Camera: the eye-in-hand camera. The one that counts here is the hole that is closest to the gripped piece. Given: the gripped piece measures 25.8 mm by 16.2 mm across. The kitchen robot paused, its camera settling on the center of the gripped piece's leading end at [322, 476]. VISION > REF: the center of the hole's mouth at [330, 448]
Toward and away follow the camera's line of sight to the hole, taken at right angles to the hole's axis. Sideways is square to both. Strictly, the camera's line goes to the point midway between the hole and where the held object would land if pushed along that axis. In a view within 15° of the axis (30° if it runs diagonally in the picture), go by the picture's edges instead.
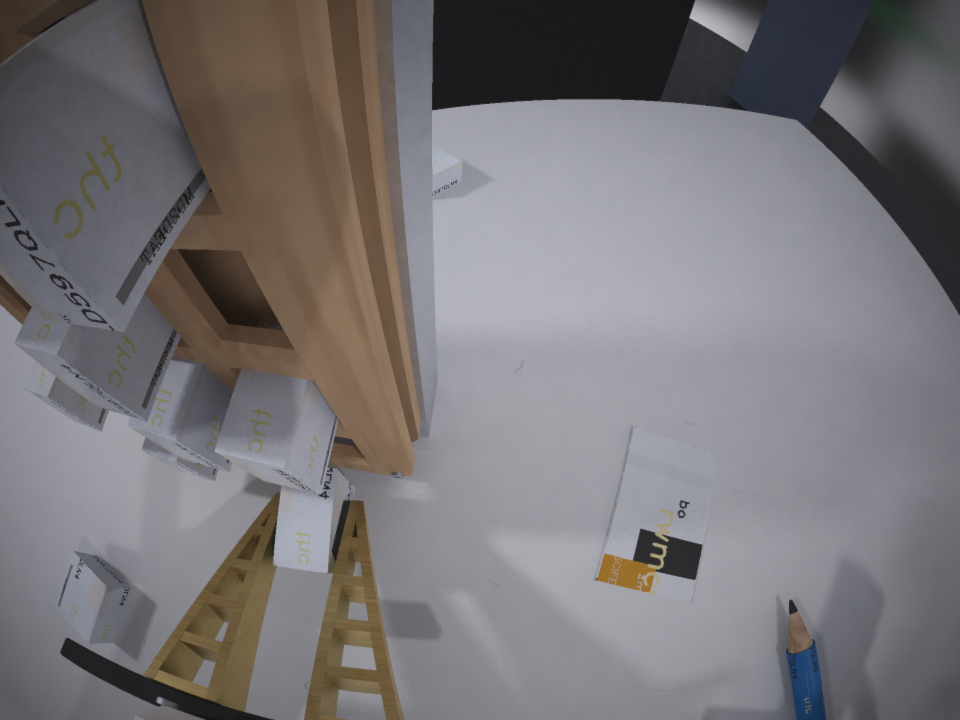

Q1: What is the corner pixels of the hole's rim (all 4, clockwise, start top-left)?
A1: [292, 430], [346, 440], [364, 464], [317, 455]

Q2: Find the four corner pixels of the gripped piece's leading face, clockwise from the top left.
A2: [284, 463], [336, 467], [355, 486], [310, 482]

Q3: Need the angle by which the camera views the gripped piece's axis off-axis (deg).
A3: 78

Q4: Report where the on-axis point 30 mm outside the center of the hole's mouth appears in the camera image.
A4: [311, 543]

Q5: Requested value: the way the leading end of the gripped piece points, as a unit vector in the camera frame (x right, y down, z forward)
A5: [0.00, -0.87, 0.49]

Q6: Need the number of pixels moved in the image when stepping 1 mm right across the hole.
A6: 3.2

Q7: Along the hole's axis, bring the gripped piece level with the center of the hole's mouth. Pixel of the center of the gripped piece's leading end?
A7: [327, 452]

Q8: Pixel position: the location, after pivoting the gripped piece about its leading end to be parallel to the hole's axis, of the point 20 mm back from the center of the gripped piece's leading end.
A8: [310, 537]

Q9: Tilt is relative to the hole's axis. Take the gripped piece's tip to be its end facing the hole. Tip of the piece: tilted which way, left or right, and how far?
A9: 5° to the left

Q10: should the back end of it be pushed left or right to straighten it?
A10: left

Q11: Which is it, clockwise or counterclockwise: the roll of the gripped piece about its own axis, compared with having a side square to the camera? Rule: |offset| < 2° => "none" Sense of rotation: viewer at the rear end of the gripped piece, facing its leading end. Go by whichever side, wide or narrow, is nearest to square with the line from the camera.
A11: Counterclockwise

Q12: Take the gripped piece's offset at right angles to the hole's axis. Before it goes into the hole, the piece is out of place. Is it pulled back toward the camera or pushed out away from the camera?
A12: Pushed out

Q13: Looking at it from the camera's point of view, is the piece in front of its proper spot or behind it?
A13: behind
